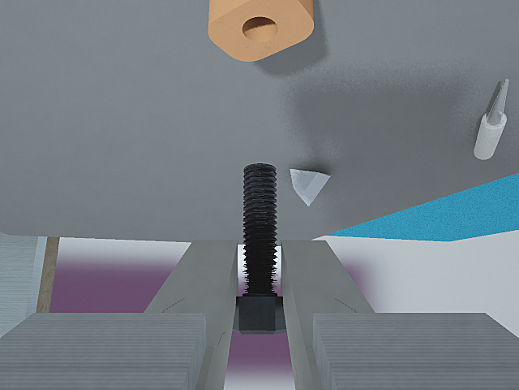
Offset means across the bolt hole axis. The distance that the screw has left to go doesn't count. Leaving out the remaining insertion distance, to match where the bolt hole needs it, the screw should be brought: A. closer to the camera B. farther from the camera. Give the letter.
A
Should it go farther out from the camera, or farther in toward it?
Farther in toward the camera, 4 mm.
